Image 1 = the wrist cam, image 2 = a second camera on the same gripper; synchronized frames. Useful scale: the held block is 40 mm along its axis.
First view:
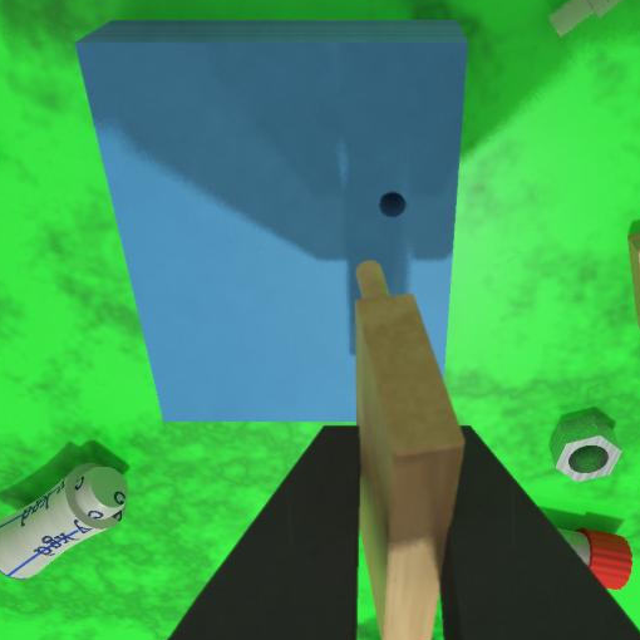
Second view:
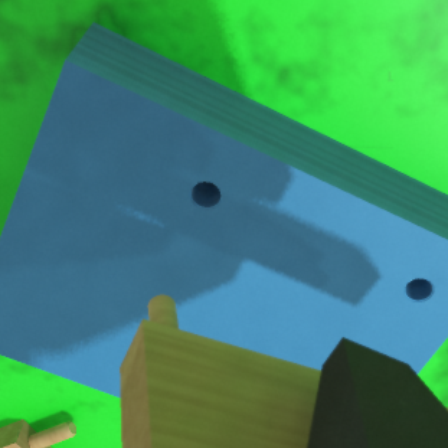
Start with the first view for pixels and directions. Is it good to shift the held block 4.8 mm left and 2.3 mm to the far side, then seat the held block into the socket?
No. That move goes the wrong way. Tilt the held block's back end 11° left and 9° to the near side, pivoting on its leading end. Shift the held block 4.8 mm right and 2.3 mm to the far side. Then guide it straight in.
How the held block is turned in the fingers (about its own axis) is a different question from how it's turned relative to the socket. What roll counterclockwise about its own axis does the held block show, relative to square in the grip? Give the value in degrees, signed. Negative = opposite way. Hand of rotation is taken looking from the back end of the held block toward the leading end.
-1
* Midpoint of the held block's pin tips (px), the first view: (367, 365)
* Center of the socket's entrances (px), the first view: (391, 303)
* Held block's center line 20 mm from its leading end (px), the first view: (389, 455)
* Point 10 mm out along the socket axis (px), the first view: (392, 329)
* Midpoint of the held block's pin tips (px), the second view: (291, 343)
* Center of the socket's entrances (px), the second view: (316, 244)
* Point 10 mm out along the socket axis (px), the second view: (317, 275)
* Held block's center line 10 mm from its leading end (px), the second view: (304, 380)
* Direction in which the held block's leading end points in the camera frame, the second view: [-0.22, -0.46, 0.86]
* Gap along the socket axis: 24.5 mm
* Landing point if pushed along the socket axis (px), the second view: (294, 259)
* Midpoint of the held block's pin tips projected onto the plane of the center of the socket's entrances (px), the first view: (368, 294)
